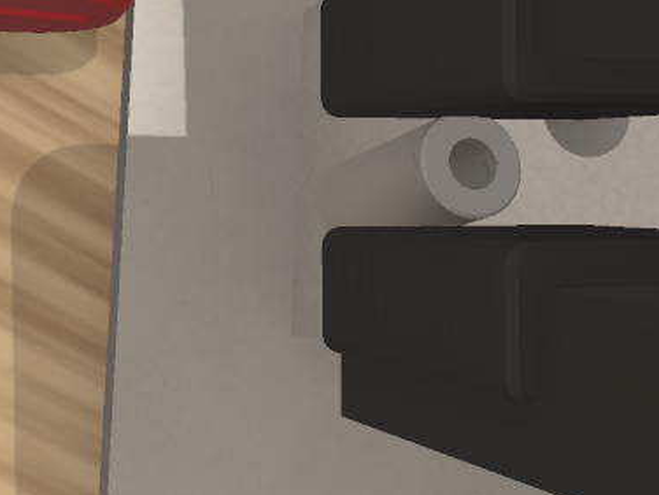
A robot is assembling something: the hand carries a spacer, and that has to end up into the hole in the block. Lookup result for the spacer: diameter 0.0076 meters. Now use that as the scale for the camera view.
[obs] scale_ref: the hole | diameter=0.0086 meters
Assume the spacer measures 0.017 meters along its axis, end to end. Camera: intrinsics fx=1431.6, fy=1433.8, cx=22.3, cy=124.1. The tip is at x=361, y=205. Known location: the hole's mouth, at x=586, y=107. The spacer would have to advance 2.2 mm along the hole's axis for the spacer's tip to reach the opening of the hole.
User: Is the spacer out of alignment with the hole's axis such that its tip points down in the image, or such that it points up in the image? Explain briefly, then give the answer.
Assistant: Tip at x=361, y=205
10 mm back along its center line: x=422, y=182
If it were straight, that would be at x=423, y=197
The difference has a component of 14.8 px up in the image
At about 13.65 px/mm, that's 14.8 / 13.65 = 1.1 mm
Its tail end leans asin(1.1 / 10) = 6° that way, so its tip points down in the image
=> down
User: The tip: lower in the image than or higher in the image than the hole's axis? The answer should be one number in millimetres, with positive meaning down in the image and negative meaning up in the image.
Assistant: 4.8
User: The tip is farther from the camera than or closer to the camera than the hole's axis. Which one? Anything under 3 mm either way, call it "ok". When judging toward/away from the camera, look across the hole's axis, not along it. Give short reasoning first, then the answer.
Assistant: Tip at x=361, y=205, hole at x=586, y=107
Gap along the axis ≈ 2.2 mm
Pushed straight in, it lands at x=349, y=206
Its miss has a component of 251.3 px closer to the camera
Scale that way ≈ 10.67 px/mm
Offset = 251.3 / 10.67 = 23.6 mm
=> closer
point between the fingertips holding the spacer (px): x=460, y=172
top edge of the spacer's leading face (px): x=350, y=159
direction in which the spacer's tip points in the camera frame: [-0.22, 0.22, 0.95]
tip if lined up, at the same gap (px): x=602, y=104
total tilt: 6 degrees
